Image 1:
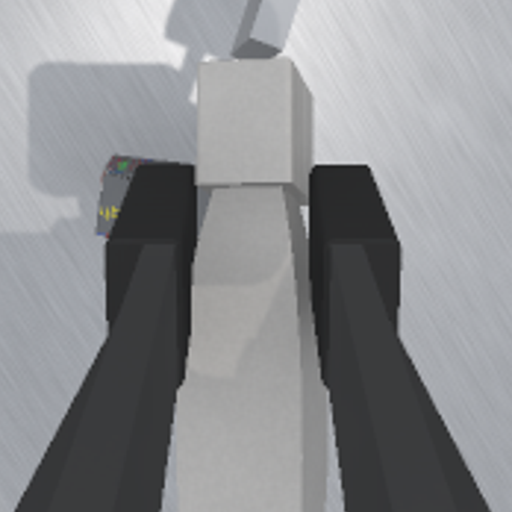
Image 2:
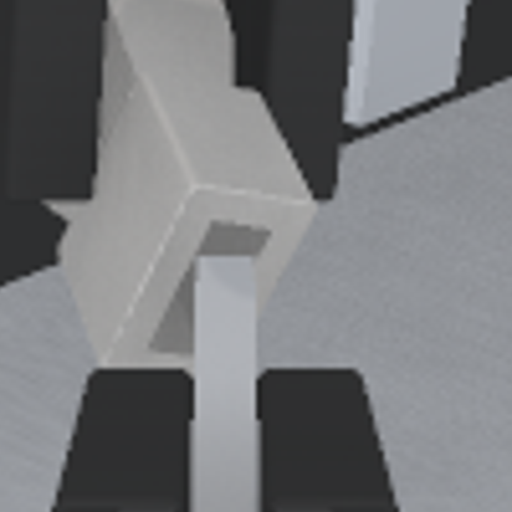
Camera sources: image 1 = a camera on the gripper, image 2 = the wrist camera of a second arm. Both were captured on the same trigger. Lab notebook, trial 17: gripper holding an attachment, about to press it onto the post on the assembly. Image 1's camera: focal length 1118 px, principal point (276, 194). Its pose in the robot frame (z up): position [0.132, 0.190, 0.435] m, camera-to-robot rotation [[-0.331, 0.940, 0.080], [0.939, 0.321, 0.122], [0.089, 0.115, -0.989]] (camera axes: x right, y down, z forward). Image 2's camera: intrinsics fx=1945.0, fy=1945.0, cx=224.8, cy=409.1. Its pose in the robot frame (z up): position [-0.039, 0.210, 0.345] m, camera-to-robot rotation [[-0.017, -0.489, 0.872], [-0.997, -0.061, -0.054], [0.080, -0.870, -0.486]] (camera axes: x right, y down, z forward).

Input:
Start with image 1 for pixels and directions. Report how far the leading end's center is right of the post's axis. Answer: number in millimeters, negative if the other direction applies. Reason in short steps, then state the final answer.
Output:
Leading end at (258, 79), post at (255, 53)
Gap along the axis ≈ 3.8 mm
Pushed straight on, it lands at (266, 56)
Its miss has a component of 11.1 px right
Scale that way ≈ 6.53 px/mm
Offset = 11.1 / 6.53 = 1.7 mm
=> 1.7
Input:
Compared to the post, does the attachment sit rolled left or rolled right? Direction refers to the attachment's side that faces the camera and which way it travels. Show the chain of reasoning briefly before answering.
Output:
Across its leading end, its midline runs from (214, 81) to (303, 77)
Matched to the post, that would run from (213, 76) to (302, 82)
So it's rolled about 24° left
=> left
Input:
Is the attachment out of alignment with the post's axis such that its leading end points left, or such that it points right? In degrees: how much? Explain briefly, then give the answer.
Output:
Leading end at (258, 79)
50 mm back along its center line: (258, 412)
If it were straight, that would be at (154, 395)
The difference has a component of 103.6 px right
At about 6.81 px/mm, that's 103.6 / 6.81 = 15.2 mm
Its back end leans asin(15.2 / 50) = 18° that way, so its leading end points left
=> left, 18°
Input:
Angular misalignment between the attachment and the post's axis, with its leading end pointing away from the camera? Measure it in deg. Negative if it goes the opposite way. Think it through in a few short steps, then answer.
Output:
If it were straight, the attachment would be seen about 77° from end-on
It's seen about 75° from end-on
Its back end leans 77 - 75 = 2° toward the camera, so its leading end points away from the camera
=> 2
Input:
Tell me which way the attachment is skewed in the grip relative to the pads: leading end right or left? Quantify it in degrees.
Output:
0°
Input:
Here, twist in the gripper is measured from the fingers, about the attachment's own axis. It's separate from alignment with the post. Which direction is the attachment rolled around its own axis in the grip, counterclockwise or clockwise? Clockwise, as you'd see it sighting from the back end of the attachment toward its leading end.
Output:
counterclockwise
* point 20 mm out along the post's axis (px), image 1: (214, 175)
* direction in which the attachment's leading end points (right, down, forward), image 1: [0.00, -0.99, 0.15]
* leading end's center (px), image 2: (208, 291)
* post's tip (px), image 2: (225, 319)
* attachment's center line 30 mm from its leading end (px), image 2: (126, 105)
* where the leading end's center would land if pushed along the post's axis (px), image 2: (207, 316)
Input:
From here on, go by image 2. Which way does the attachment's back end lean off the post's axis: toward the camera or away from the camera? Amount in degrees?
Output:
toward, 5°
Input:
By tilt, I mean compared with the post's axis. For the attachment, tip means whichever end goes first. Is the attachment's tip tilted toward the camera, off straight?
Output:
No.
